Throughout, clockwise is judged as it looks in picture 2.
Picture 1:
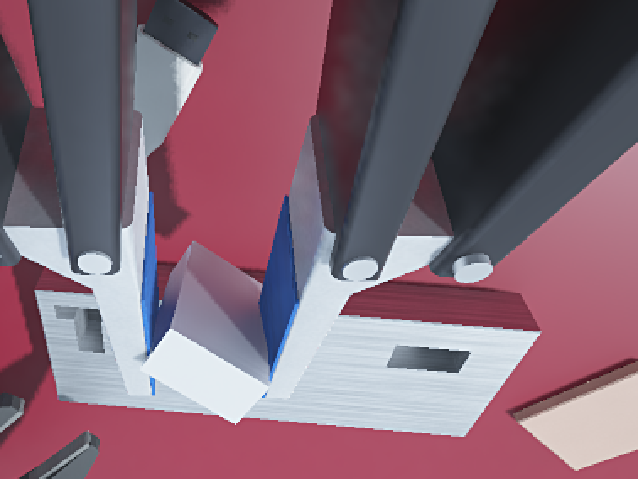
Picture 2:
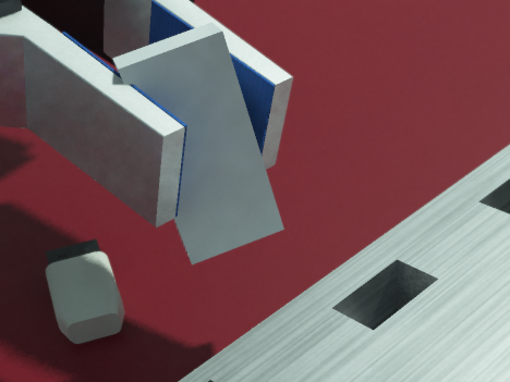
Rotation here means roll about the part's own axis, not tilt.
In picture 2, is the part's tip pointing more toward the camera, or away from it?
away

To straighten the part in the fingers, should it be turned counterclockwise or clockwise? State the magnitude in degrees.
counterclockwise, 31 deg
